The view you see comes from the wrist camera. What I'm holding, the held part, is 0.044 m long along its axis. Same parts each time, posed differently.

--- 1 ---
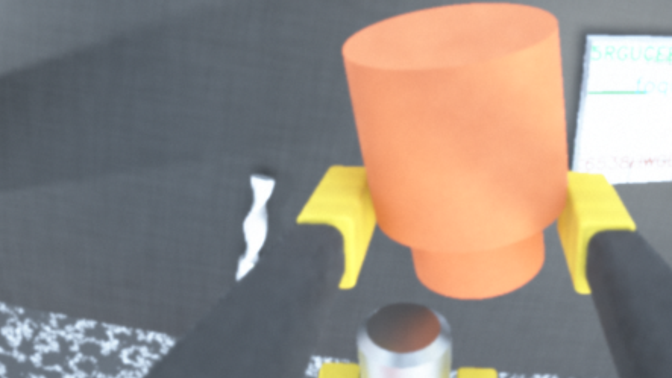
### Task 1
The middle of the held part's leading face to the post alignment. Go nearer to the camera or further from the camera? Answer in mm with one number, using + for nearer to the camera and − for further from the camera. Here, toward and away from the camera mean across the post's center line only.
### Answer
5
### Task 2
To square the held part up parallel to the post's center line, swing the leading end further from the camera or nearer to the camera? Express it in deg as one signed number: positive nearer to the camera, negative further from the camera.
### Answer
-4
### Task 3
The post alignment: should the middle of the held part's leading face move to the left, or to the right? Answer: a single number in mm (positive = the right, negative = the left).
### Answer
-15
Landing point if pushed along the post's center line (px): (477, 311)

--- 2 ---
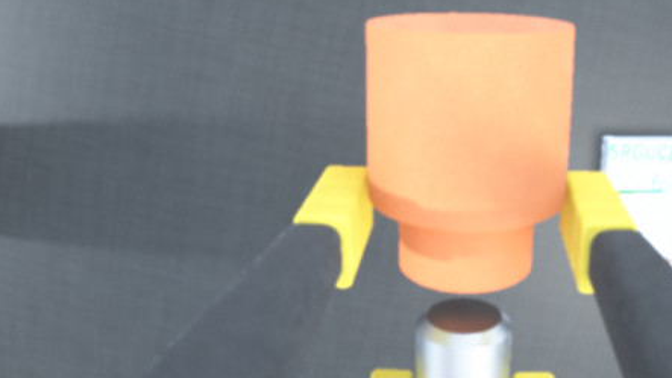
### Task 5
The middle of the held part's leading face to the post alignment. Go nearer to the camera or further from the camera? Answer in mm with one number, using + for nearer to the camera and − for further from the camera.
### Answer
0
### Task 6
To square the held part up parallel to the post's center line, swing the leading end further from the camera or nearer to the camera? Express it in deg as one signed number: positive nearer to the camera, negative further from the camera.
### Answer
0
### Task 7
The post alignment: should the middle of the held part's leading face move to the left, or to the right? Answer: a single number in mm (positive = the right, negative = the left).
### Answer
0
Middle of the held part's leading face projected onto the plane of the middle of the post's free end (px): (464, 315)

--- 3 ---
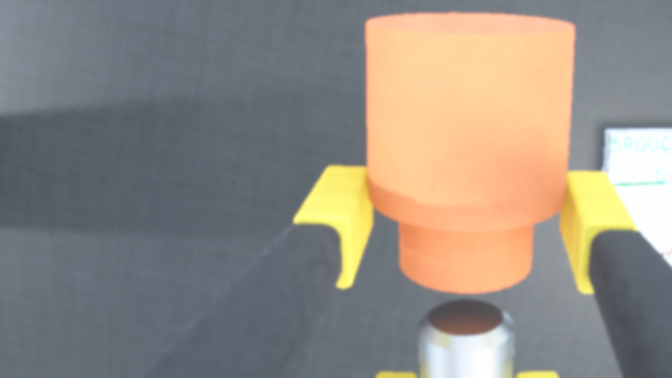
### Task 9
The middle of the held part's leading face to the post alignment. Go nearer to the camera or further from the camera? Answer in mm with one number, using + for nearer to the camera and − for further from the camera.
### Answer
0
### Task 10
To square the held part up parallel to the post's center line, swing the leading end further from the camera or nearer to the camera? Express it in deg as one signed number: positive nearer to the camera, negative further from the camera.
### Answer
-1
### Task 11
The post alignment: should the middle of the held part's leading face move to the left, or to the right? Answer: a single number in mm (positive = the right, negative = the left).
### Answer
0
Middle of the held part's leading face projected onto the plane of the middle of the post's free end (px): (465, 317)

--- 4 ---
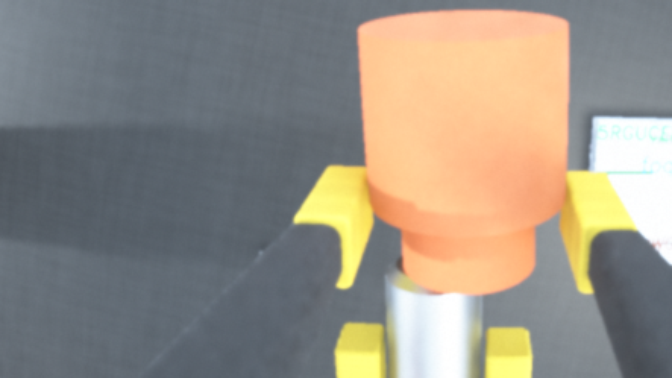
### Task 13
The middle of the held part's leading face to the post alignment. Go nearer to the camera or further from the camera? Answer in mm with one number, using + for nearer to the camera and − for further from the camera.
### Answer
-1
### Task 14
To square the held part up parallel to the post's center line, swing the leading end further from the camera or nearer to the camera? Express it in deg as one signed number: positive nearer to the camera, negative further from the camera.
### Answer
3
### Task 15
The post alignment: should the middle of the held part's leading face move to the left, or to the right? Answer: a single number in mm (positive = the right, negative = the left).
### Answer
-6
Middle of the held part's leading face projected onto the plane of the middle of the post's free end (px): (469, 267)

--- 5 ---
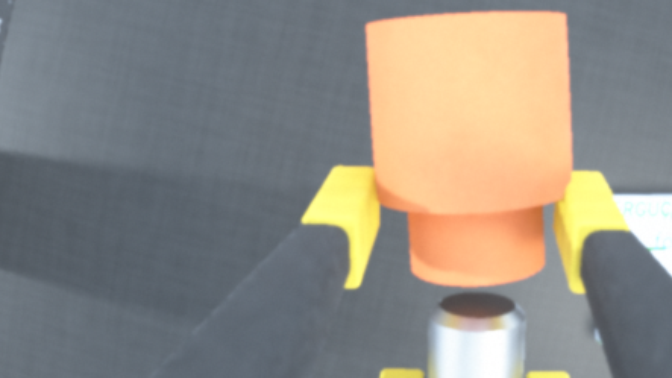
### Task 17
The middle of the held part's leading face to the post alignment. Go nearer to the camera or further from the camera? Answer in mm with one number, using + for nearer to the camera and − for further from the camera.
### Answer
-2
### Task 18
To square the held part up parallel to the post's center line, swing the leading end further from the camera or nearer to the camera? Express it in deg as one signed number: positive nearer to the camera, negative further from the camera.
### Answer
-1
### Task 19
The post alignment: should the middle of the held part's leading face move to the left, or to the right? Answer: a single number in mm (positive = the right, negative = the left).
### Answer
0
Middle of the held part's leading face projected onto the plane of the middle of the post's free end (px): (477, 308)

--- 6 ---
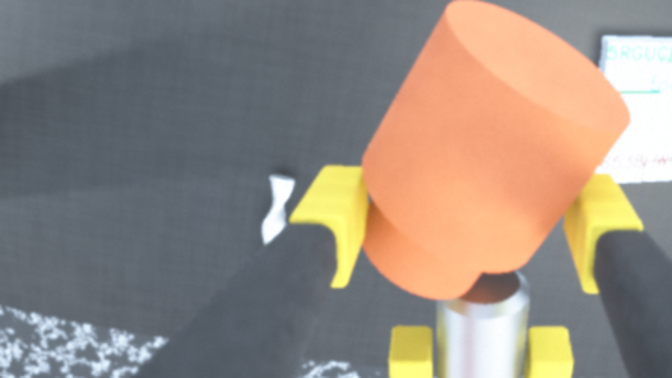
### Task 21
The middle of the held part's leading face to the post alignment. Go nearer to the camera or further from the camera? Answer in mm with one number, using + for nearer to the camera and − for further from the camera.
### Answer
-1
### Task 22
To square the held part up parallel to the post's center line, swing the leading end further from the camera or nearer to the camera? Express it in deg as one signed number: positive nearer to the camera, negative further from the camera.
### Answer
4
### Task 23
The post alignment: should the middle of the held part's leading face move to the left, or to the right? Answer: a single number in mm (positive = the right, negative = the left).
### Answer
13
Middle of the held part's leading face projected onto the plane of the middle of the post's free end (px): (417, 284)

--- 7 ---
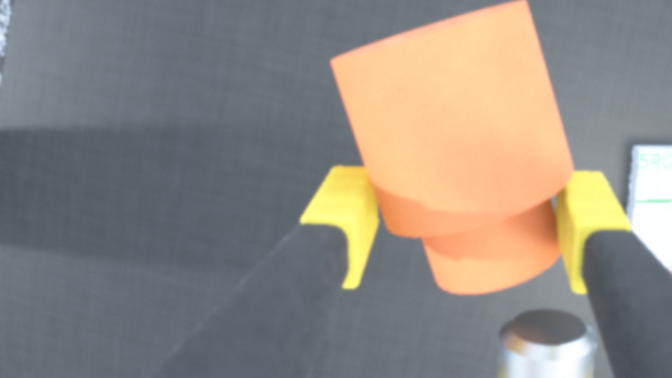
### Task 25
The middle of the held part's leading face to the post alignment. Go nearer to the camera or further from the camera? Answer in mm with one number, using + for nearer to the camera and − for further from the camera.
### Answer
2
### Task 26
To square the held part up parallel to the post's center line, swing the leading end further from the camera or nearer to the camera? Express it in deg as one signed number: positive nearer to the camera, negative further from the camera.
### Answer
0
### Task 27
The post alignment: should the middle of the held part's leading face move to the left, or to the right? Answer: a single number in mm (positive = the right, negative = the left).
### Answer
10
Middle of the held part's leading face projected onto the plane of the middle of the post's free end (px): (497, 318)

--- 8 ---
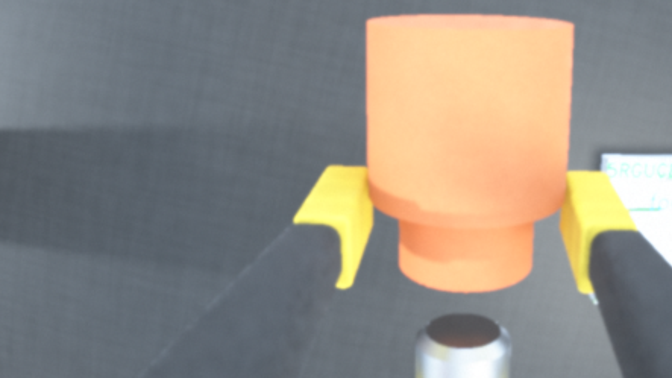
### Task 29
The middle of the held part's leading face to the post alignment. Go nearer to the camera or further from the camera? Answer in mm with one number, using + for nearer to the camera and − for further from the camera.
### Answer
0
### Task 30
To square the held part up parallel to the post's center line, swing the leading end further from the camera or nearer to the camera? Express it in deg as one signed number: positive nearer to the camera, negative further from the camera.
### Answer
0
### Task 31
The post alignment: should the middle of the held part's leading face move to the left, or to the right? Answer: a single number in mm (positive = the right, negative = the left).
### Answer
0
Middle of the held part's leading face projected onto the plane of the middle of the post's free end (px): (463, 330)
